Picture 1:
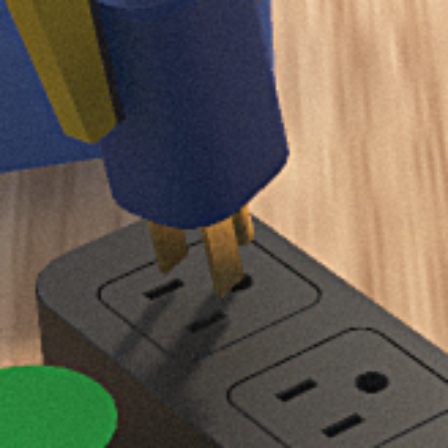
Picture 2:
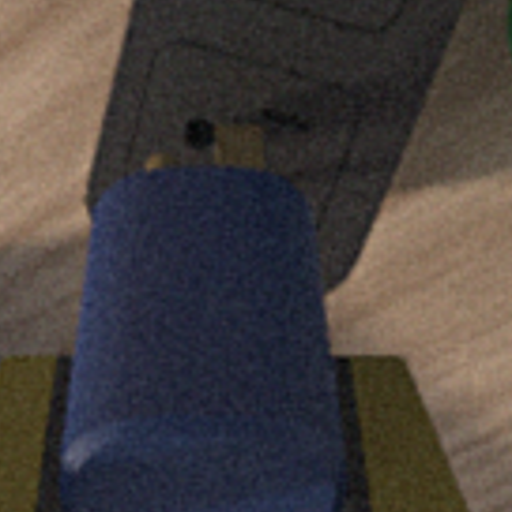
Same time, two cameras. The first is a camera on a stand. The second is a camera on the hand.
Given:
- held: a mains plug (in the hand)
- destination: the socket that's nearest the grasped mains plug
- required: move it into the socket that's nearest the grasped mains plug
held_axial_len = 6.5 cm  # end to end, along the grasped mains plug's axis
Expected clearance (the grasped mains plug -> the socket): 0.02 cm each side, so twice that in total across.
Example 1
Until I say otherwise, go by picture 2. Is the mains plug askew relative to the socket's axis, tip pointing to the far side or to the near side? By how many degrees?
0°

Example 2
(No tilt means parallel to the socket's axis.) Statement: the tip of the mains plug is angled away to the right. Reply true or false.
false

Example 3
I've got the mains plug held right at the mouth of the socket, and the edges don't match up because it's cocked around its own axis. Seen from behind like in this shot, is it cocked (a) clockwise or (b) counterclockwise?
b

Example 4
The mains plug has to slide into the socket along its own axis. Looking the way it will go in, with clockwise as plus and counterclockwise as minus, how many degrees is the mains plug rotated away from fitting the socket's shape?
-14°

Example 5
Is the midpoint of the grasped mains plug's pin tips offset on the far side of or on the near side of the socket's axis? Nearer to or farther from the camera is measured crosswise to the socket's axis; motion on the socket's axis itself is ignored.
Far side

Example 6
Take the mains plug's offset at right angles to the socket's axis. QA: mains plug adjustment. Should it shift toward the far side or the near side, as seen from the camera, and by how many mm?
Near side, 2.0 mm

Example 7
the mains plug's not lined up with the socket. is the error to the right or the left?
to the left

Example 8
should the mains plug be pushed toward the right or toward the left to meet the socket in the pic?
toward the right

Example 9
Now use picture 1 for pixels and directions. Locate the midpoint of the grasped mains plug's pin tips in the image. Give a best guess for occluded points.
(220, 258)

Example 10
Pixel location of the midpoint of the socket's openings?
(209, 294)

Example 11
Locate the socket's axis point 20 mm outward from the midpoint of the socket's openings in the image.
(202, 199)

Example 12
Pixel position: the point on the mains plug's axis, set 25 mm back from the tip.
(195, 147)

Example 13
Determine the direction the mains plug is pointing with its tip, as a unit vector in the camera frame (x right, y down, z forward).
[0.13, 0.77, 0.62]

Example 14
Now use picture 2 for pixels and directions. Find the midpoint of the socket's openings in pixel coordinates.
(239, 145)

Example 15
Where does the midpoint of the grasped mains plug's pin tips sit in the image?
(203, 164)

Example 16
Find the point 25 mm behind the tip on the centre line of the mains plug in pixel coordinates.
(203, 271)

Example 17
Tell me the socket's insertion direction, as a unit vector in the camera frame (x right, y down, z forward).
[0.15, -0.46, 0.88]

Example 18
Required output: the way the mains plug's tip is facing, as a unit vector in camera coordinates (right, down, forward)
[0.00, -0.50, 0.87]

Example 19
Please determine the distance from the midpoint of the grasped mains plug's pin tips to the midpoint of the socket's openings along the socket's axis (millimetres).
4.4 mm

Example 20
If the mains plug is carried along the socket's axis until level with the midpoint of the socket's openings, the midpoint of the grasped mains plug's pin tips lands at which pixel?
(207, 149)

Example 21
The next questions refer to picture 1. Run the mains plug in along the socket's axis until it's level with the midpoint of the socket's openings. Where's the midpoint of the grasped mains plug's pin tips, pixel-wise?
(222, 279)
